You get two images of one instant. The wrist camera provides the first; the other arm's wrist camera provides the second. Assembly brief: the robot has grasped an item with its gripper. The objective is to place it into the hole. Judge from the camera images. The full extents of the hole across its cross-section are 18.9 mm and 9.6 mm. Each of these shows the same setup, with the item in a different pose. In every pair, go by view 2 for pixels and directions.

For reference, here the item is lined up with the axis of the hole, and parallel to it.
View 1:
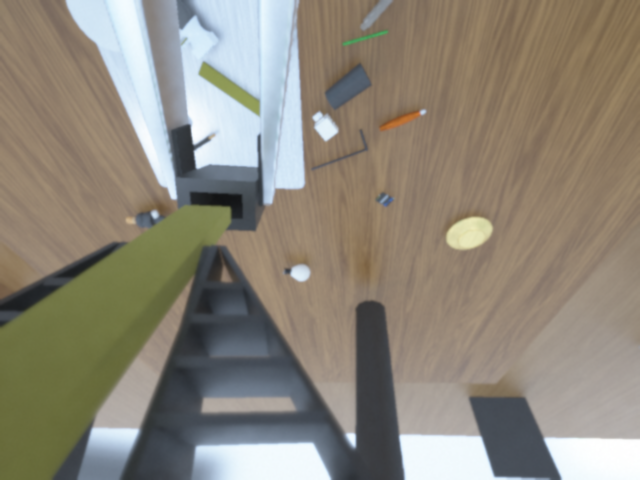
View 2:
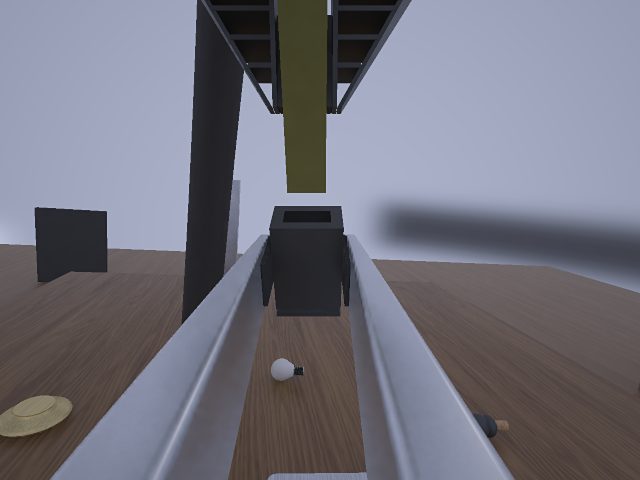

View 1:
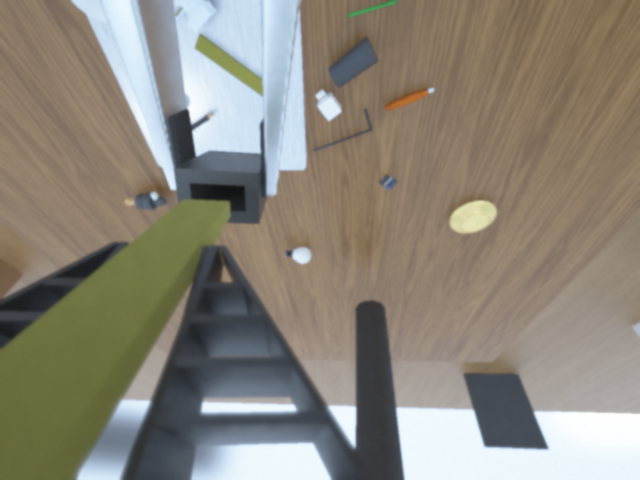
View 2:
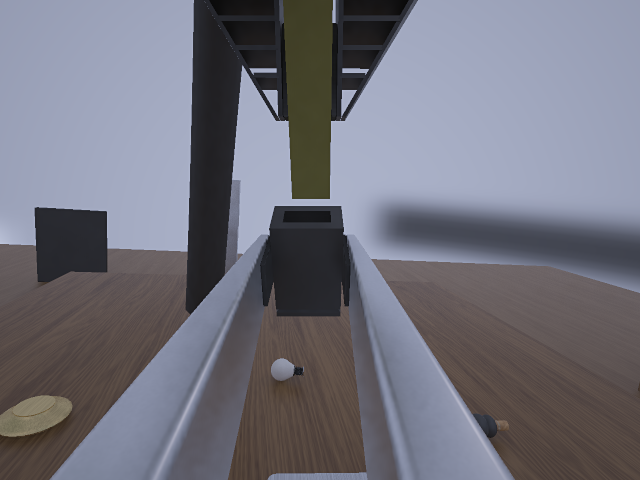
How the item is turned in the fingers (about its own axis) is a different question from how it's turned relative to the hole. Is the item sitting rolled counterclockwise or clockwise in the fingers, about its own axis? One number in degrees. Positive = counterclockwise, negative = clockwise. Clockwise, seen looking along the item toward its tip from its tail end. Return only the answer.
0.0
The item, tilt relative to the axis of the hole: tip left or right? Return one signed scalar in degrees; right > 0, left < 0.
0.0
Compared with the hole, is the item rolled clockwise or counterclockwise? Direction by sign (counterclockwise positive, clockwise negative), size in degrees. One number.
0.0
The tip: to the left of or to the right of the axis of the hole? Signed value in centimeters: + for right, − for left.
0.17

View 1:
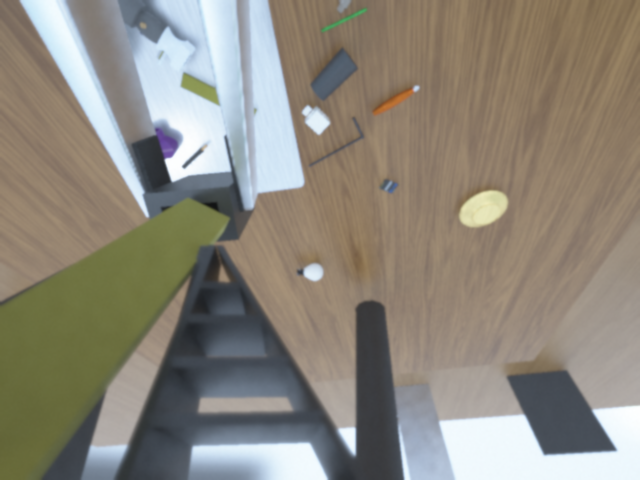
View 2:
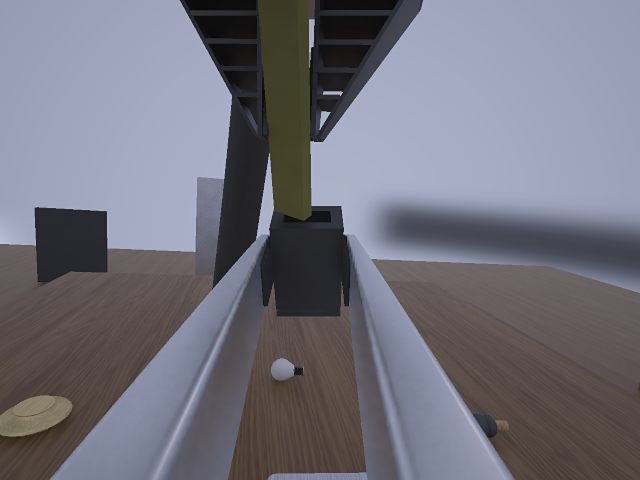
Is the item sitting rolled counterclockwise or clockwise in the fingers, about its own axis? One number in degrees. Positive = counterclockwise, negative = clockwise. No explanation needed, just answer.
-25.8
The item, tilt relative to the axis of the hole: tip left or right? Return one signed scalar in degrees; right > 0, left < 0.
0.1
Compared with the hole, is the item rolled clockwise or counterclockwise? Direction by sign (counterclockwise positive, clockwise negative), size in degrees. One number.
-33.9
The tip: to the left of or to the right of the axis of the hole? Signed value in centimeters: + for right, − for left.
-0.57
